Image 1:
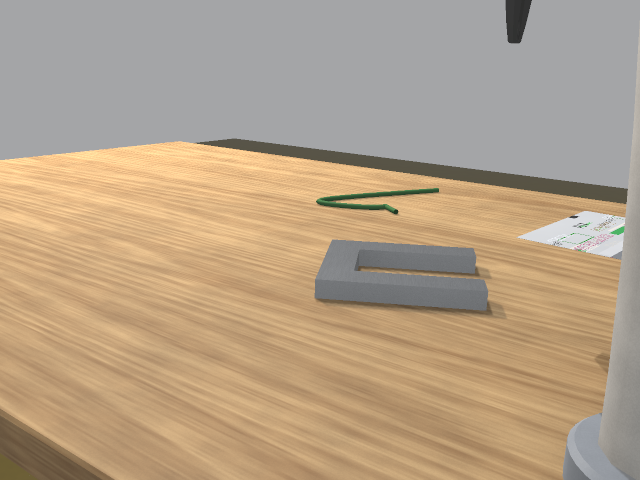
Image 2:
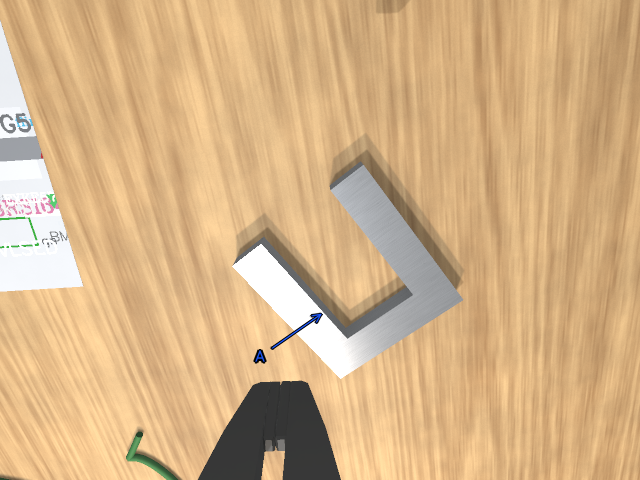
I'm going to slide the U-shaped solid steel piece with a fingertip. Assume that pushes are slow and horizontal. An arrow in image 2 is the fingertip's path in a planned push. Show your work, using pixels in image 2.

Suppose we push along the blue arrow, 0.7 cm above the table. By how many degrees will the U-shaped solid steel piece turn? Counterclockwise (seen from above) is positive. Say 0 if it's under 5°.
Center of mass: (357, 287)
Path: (272, 348) to (320, 314)
Looking along the push, its line passes 0.1 cm right of the center of mass.
That leaves almost no lever to turn it.
Answer: 0
